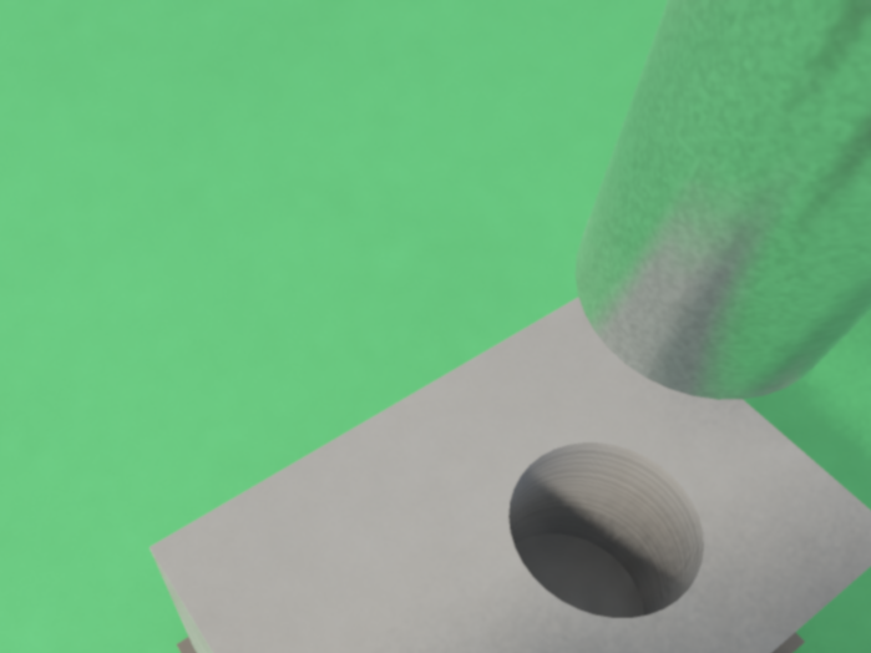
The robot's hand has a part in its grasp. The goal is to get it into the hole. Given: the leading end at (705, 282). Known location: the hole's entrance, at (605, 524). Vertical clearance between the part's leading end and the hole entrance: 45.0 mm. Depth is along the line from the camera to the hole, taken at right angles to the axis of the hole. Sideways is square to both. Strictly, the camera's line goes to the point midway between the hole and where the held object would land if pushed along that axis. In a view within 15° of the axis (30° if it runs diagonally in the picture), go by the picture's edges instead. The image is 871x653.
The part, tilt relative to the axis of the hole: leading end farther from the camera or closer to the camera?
farther
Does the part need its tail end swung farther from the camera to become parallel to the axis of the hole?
yes
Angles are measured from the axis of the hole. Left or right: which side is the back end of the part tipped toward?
Right
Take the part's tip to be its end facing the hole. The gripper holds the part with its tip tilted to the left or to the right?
The tip is tilted to the left.
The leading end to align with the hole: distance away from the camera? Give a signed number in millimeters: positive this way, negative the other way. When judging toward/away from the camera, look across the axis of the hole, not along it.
-5.8
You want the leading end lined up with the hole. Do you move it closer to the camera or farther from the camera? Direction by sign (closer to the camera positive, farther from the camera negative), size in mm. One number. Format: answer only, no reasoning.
5.8
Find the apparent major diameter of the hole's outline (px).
202 px
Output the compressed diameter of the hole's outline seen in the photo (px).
166 px
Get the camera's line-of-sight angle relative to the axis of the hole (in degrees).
31 deg
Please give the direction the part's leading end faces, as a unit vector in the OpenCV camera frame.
[0.00, 0.44, 0.90]
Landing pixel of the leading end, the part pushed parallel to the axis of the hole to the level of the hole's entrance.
(607, 487)
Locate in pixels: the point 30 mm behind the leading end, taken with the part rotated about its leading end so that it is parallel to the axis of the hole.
(828, 25)
